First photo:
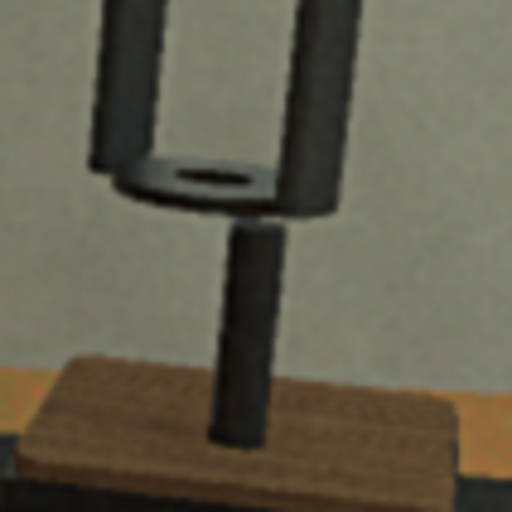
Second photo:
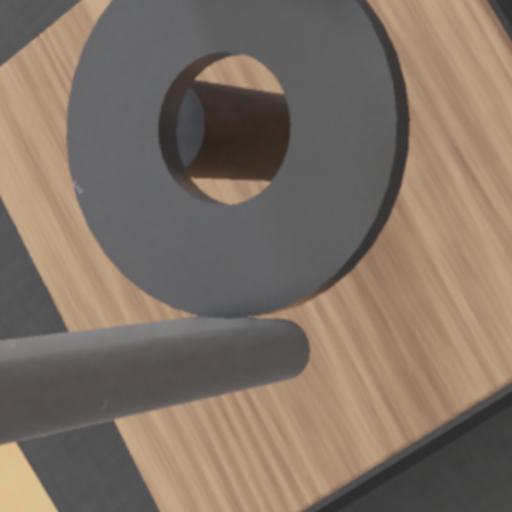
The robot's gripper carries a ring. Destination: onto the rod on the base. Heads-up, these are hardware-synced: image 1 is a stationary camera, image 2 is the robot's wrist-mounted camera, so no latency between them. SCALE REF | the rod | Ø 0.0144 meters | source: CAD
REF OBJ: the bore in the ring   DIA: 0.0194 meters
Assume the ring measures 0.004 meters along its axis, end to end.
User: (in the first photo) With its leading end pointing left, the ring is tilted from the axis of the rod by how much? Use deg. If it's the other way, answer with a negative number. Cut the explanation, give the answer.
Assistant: 0
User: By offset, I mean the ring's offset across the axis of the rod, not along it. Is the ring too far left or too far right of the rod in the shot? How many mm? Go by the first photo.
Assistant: Left, 11.9 mm
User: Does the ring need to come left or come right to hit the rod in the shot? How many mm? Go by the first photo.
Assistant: Right, 11.9 mm
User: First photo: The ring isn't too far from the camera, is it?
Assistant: No, it isn't.
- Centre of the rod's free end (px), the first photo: [258, 224]
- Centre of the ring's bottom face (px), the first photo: [211, 195]
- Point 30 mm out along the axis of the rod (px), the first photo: [271, 102]
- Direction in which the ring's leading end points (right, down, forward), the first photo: [-0.08, 0.96, 0.27]
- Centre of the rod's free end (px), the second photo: [160, 125]
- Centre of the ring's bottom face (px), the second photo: [240, 130]
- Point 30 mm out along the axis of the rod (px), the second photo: [16, 111]
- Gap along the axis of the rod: 8.8 mm
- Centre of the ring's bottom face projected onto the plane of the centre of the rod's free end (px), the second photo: [274, 133]
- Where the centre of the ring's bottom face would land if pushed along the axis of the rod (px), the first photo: [208, 231]
